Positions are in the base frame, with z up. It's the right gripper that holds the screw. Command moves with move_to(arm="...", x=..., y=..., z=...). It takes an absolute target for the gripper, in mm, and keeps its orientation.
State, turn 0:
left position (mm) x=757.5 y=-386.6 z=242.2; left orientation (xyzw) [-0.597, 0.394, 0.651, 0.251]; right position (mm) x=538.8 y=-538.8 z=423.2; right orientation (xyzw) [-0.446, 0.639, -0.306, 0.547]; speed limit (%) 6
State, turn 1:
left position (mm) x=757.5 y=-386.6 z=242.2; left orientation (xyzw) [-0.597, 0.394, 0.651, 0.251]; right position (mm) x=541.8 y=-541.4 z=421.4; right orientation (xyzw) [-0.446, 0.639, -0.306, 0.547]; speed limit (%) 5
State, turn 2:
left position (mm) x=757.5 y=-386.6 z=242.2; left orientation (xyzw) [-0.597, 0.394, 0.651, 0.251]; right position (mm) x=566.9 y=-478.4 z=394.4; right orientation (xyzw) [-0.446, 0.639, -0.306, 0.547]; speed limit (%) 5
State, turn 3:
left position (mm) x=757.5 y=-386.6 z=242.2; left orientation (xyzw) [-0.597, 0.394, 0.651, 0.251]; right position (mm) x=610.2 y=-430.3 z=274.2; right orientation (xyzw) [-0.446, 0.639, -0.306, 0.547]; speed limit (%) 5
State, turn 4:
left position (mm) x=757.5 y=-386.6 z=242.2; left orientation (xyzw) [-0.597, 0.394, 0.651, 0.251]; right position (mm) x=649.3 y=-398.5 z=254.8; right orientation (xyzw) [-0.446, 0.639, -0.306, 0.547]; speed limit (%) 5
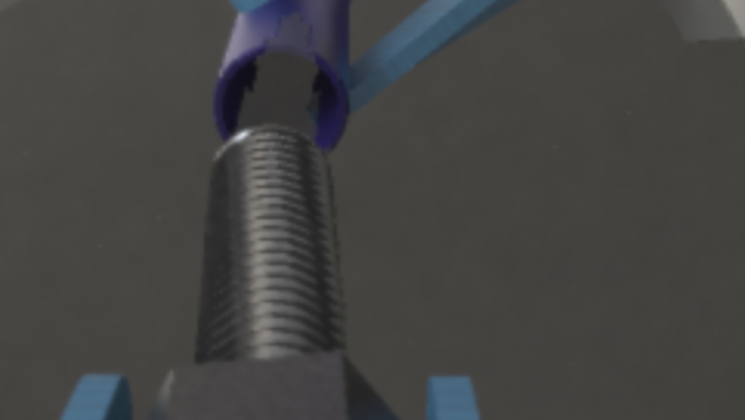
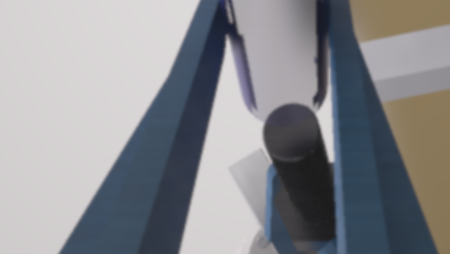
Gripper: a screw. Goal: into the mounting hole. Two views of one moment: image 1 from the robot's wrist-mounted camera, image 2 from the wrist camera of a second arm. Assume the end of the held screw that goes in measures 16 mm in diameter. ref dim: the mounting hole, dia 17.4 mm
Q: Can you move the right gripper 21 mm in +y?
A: move_to(arm="right", x=649.3, y=-377.5, z=254.8)
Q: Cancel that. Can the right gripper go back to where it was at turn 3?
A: move_to(arm="right", x=610.2, y=-430.3, z=274.2)
